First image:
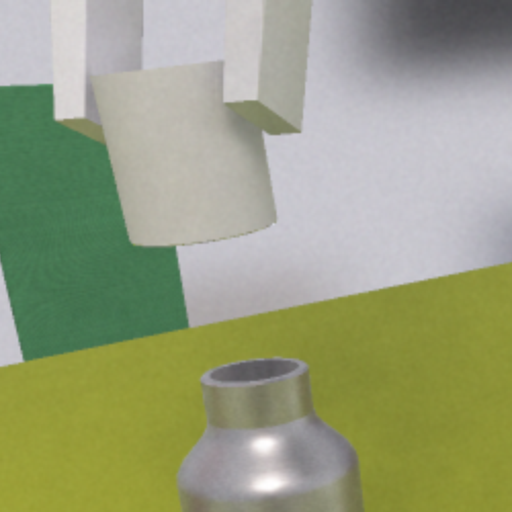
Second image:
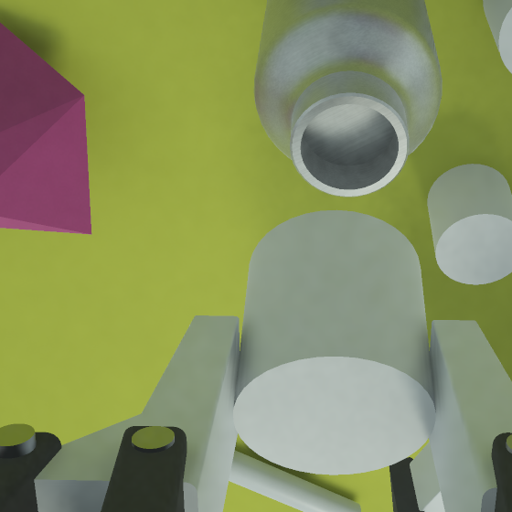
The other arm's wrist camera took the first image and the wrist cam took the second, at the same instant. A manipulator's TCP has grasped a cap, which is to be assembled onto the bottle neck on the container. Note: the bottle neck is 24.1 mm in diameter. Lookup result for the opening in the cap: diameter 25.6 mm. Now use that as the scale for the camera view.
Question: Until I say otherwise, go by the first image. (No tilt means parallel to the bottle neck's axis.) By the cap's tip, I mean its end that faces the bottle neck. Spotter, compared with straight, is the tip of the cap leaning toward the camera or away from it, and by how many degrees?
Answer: Away from the camera, 4.4°
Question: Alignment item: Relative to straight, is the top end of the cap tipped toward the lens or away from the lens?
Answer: The top end is tipped 4.4° toward the lens.
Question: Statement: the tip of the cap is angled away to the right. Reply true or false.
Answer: true
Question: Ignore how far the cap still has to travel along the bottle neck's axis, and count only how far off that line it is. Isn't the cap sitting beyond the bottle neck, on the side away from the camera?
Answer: No
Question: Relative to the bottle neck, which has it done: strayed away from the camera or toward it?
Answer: toward
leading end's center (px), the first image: [204, 230]
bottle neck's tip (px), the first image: [254, 370]
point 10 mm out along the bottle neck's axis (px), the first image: [248, 326]
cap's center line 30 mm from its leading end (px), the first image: [172, 71]
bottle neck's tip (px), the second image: [349, 148]
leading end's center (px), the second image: [334, 274]
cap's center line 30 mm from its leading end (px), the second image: [334, 415]
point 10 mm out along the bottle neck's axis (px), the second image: [350, 175]
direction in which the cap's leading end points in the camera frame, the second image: [0.01, -0.71, 0.71]
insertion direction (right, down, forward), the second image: [0.01, -0.64, 0.77]
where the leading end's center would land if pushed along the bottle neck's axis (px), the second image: [334, 177]
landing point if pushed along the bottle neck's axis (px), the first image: [227, 378]
